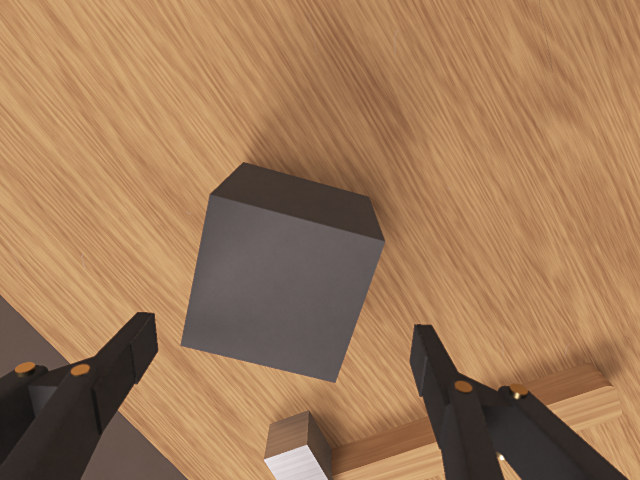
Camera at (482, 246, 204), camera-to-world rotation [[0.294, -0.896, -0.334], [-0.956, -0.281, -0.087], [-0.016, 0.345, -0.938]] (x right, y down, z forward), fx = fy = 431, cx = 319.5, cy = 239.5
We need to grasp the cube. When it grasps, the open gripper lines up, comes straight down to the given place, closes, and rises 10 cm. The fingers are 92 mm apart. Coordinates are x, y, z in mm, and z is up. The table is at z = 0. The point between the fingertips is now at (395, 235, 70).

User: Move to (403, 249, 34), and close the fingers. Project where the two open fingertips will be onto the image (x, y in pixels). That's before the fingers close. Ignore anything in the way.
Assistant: (157, 260) and (371, 269)

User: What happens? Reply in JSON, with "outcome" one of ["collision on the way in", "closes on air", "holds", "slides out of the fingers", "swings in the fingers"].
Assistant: {"outcome": "holds"}

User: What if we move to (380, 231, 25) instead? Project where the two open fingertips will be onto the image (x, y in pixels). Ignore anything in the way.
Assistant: (195, 307) and (389, 316)

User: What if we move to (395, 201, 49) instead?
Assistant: (254, 324) and (476, 334)

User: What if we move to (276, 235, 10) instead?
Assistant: (160, 444) and (318, 451)

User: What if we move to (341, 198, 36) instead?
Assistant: (239, 405) and (429, 413)
